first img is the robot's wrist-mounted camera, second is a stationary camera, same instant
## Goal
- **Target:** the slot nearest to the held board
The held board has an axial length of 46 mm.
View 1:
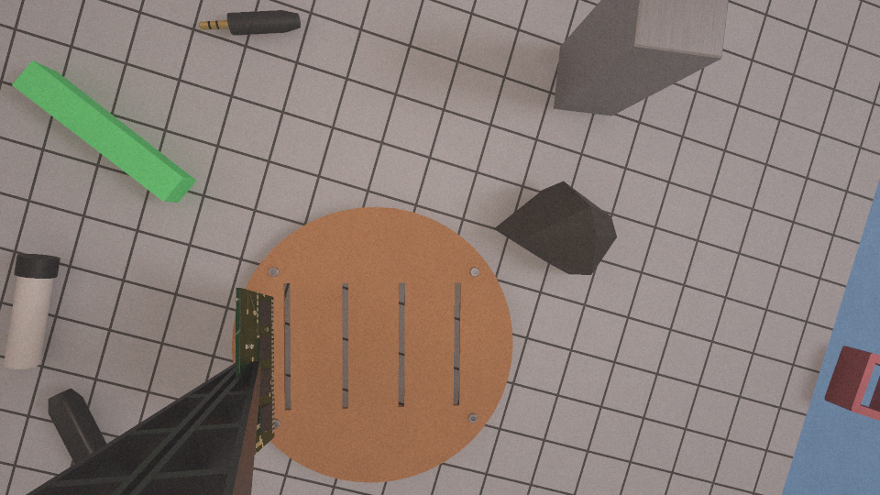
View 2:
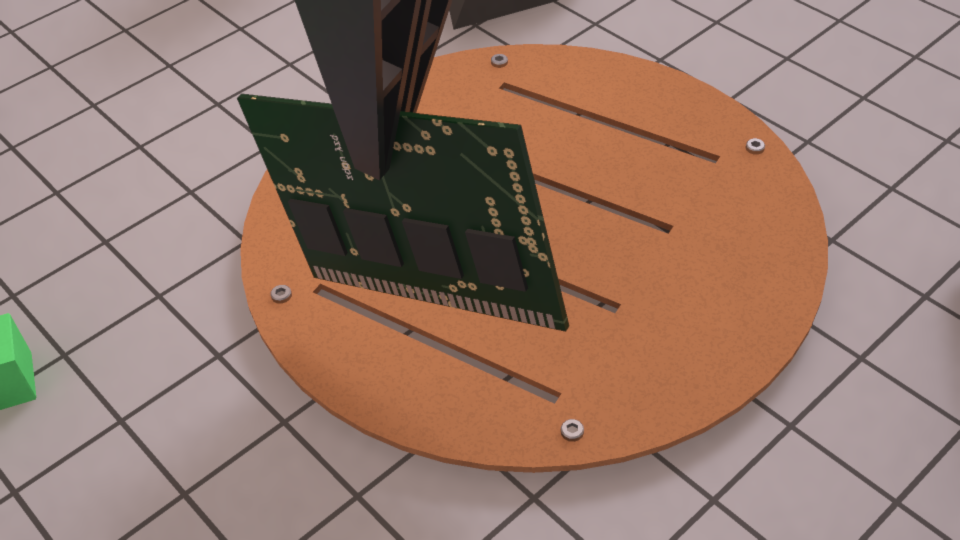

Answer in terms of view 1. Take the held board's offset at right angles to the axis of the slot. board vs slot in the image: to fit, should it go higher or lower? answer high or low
high
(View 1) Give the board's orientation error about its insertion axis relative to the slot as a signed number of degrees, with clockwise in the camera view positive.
-3°
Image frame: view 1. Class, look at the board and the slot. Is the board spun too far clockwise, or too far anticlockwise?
anticlockwise
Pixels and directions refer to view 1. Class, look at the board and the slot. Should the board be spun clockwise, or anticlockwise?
clockwise
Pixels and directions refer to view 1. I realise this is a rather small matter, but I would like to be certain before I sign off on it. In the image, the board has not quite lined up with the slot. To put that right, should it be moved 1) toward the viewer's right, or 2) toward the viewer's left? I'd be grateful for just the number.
1
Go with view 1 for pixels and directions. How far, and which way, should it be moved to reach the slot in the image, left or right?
2.3 mm right
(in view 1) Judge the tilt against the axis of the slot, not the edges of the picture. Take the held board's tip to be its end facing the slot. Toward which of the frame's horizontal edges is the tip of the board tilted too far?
Toward the bottom edge
